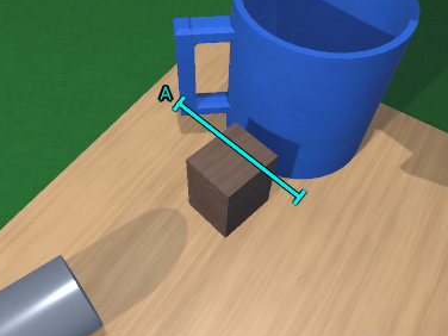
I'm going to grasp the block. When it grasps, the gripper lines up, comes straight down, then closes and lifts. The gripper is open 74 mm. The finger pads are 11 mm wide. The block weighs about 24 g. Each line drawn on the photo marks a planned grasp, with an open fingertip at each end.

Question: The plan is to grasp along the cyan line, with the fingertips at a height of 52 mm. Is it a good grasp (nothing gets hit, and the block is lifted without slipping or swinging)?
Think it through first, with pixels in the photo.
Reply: Open fingertips: (179, 103) and (299, 197)
Way in: clear.
Between the pads: nothing. They close 10 mm short of it.
Answer: No
